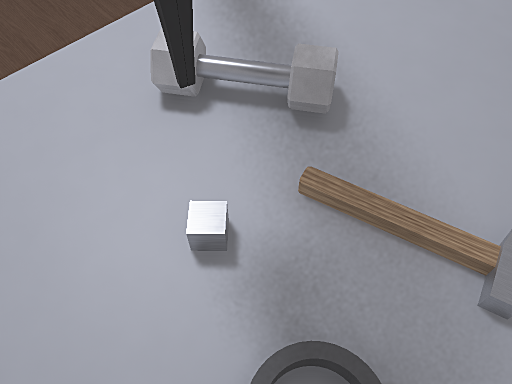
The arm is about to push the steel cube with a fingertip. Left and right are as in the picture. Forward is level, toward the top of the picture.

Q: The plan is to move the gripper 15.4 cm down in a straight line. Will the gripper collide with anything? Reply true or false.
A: true
